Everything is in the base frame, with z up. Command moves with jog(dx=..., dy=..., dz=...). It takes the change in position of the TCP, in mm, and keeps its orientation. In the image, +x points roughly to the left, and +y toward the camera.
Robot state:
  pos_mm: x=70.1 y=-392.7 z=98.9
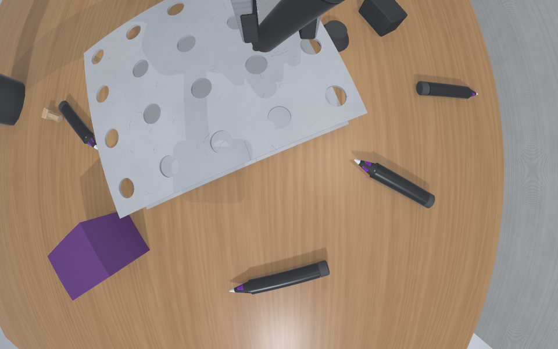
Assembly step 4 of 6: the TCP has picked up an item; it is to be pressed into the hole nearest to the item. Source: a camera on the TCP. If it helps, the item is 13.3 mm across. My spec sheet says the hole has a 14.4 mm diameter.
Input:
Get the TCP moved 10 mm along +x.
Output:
jog(dx=10.0, dy=0.0, dz=0.0)
